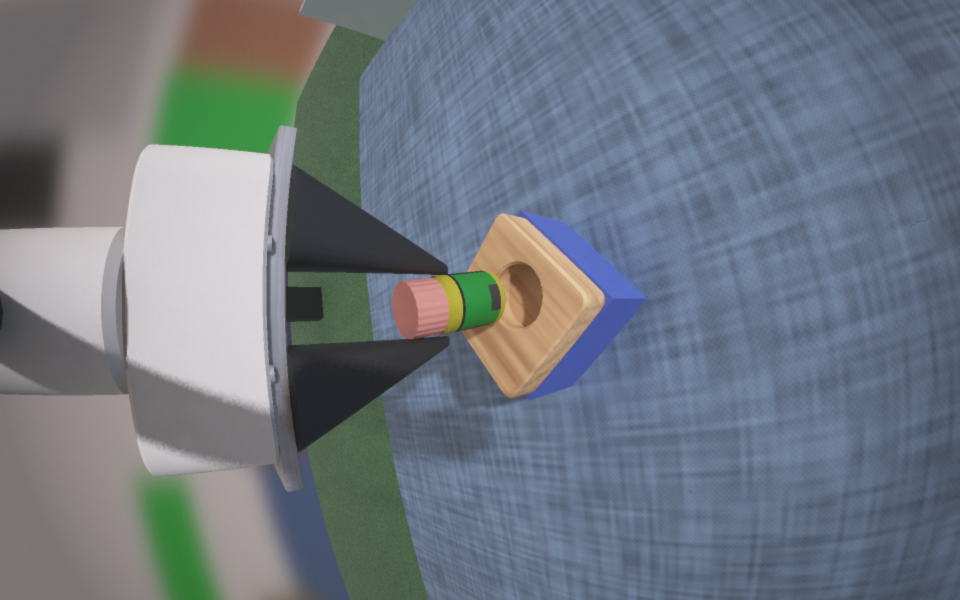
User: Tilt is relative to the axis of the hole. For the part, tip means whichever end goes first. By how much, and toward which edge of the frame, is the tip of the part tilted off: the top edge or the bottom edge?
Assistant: 7.1° toward the top edge
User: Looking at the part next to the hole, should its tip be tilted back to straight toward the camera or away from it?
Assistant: Its tip should be tilted back away from the camera.
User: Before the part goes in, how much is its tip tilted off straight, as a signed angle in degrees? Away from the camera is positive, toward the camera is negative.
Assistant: -4.2°
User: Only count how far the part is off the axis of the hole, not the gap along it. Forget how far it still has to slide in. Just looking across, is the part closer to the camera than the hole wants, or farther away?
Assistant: farther away
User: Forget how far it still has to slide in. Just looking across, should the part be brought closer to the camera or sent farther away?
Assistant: closer
